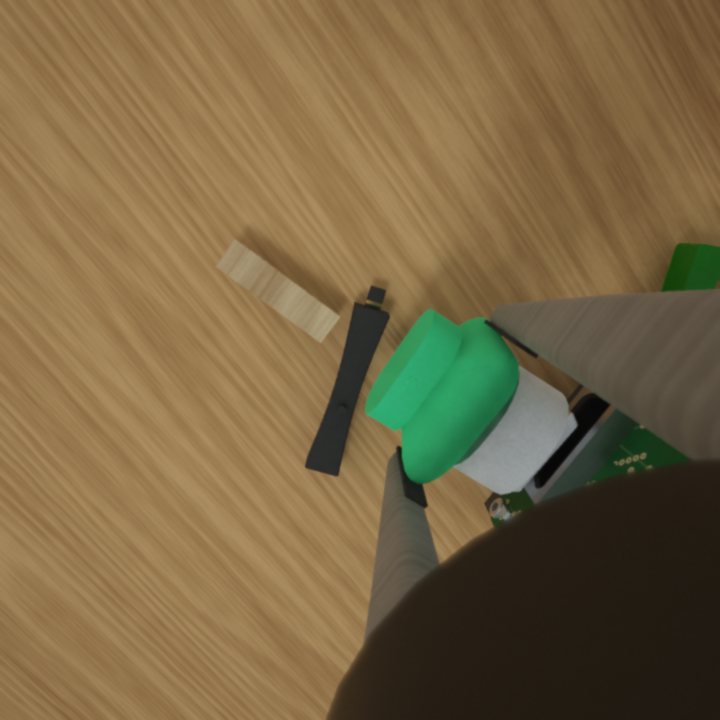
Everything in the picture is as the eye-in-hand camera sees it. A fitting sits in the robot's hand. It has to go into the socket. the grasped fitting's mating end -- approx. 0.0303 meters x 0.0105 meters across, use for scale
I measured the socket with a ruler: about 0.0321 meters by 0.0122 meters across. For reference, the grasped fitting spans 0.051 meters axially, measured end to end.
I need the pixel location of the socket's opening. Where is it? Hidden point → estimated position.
(567, 435)
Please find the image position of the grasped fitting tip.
(543, 451)
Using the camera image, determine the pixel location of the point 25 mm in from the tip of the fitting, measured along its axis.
(474, 408)
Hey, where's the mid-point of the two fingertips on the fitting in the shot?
(448, 390)
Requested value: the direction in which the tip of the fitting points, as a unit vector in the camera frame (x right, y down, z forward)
[0.84, 0.52, 0.13]
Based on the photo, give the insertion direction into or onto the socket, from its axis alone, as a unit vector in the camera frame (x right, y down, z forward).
[0.83, 0.54, 0.15]
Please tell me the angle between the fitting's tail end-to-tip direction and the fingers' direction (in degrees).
90
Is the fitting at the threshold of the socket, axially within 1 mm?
Yes
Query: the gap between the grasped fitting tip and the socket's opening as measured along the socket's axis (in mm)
0.5
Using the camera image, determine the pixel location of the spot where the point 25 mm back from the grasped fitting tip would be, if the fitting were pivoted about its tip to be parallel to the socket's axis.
(475, 407)
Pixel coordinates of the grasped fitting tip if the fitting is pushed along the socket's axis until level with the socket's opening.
(544, 452)
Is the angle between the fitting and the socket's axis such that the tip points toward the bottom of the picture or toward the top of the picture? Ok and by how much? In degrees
1° up
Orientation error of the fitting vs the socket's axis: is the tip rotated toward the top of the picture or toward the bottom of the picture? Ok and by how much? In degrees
1° up
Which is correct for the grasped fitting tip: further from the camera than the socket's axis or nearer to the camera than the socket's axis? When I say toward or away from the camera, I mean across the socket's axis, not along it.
Further
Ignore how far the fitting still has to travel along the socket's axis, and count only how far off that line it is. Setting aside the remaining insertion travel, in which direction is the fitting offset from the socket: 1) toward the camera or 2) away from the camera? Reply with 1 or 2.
2
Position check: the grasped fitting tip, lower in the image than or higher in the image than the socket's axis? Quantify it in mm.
7.9 mm lower
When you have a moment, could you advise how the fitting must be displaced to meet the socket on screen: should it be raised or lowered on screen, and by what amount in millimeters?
Raised, 7.9 mm
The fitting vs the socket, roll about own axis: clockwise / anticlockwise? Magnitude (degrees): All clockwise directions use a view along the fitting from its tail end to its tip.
7° clockwise
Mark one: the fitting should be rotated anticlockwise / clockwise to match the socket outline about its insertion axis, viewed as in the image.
anticlockwise
